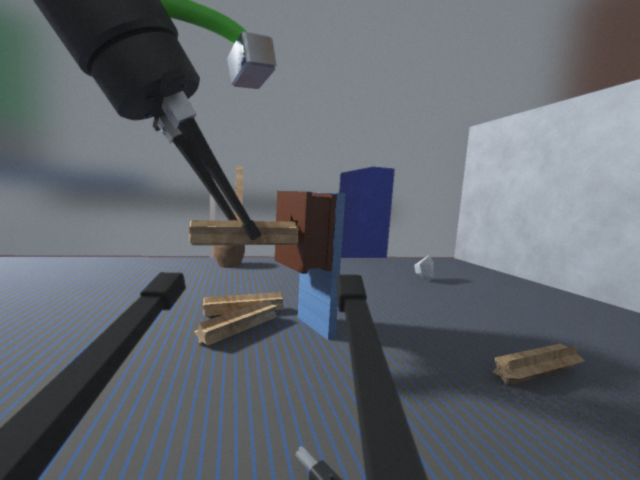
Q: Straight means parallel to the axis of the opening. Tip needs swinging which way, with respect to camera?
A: Away from the camera.
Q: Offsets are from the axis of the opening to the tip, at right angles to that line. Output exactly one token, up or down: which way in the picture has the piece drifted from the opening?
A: down
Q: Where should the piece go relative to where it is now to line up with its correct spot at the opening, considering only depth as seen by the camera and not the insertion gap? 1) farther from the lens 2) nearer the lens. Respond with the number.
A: 1
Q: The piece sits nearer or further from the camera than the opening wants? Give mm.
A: Nearer, 12 mm.
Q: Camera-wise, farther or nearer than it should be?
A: Nearer
